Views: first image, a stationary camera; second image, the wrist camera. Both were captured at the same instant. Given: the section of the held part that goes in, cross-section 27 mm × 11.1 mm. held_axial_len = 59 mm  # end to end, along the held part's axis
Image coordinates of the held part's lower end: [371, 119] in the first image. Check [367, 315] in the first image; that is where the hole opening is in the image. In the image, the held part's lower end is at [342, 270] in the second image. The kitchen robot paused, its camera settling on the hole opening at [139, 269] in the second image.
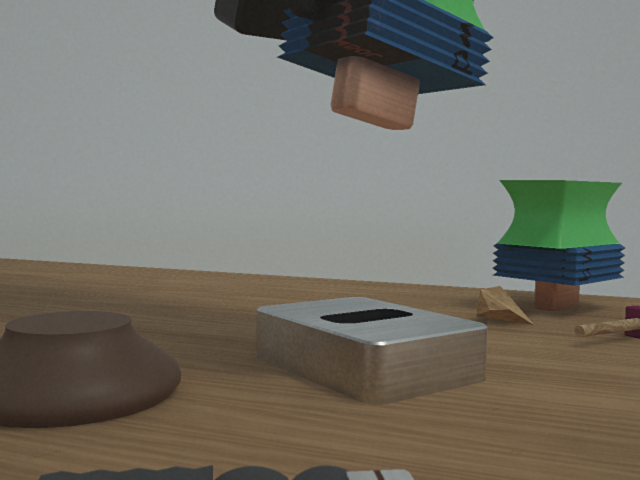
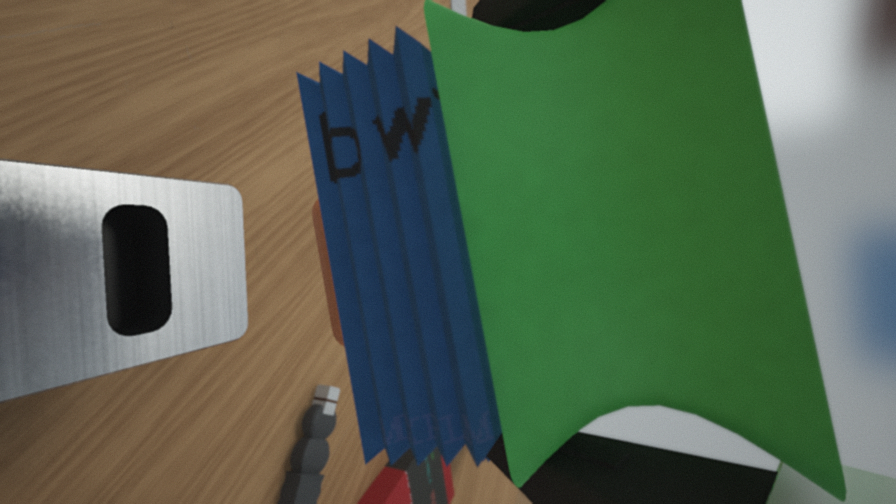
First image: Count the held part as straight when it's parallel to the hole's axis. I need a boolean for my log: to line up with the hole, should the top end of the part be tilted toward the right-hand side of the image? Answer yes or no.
no
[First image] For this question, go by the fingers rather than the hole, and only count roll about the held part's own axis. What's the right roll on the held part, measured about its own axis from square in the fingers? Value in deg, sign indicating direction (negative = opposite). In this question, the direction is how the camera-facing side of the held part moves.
0
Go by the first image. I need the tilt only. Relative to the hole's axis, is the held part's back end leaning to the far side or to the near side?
Far side
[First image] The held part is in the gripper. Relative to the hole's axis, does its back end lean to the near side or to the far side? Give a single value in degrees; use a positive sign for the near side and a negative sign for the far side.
-6
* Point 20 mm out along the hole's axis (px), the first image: [368, 249]
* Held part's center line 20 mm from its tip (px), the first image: [382, 52]
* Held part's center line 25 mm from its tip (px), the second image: [474, 243]
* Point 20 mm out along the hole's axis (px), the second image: [196, 269]
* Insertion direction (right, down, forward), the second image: [-0.91, 0.01, 0.42]
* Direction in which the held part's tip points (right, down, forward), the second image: [-0.90, 0.18, 0.41]
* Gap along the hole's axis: 58.2 mm
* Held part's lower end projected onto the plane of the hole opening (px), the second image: [139, 269]
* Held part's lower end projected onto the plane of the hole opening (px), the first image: [367, 315]
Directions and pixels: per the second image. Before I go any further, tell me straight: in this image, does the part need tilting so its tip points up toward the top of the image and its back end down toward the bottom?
Yes
